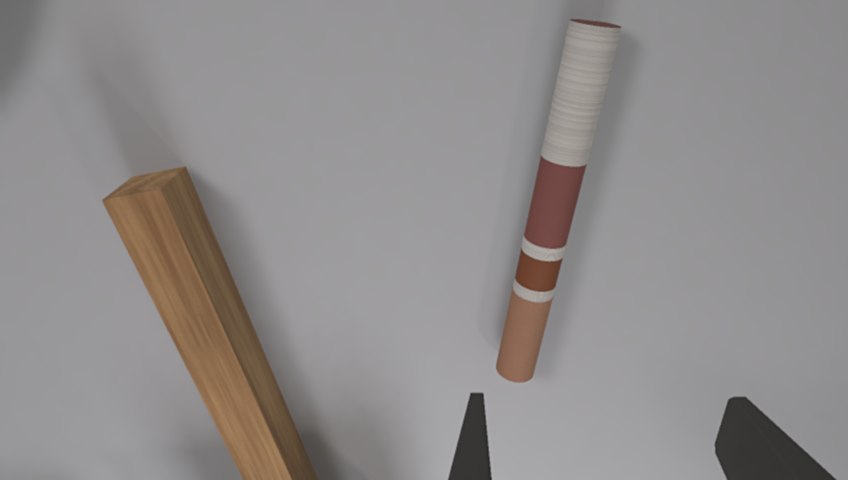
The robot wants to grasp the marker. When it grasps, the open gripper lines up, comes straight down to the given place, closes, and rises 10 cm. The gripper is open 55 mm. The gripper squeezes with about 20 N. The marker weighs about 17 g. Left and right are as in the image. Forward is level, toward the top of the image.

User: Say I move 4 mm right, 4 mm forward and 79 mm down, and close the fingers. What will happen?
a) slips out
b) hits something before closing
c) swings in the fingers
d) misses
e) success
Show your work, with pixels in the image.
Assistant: Open fingertips: (482, 244) and (642, 245)
Their height above the table: 22 mm
Way in: clear.
Between the pads: nothing. They close 6 mm short of it.
Answer: d

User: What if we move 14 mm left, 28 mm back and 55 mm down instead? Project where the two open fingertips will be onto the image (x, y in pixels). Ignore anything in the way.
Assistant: (429, 358) and (592, 360)

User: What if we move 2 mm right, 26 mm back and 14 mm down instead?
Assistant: (481, 449) and (683, 453)

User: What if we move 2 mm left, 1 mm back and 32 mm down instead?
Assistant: (469, 338) and (666, 340)

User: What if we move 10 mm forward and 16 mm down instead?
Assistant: (480, 339) and (704, 342)

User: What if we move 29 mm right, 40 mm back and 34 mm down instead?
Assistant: (563, 434) and (740, 437)

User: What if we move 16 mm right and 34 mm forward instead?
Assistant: (568, 296) and (842, 299)

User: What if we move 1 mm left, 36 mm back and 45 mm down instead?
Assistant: (467, 396) and (635, 399)
